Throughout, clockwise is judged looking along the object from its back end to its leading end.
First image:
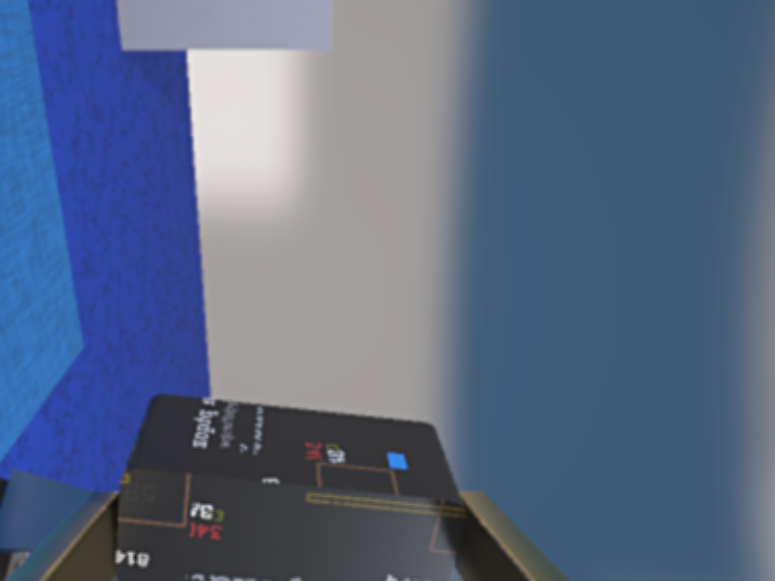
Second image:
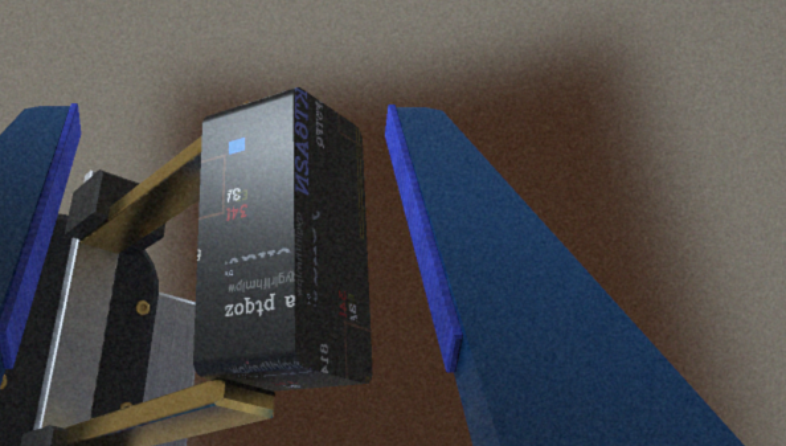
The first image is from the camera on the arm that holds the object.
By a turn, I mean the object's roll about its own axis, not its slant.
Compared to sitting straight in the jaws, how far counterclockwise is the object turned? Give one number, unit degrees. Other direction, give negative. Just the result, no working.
-7
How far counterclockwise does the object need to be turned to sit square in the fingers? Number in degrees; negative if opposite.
7
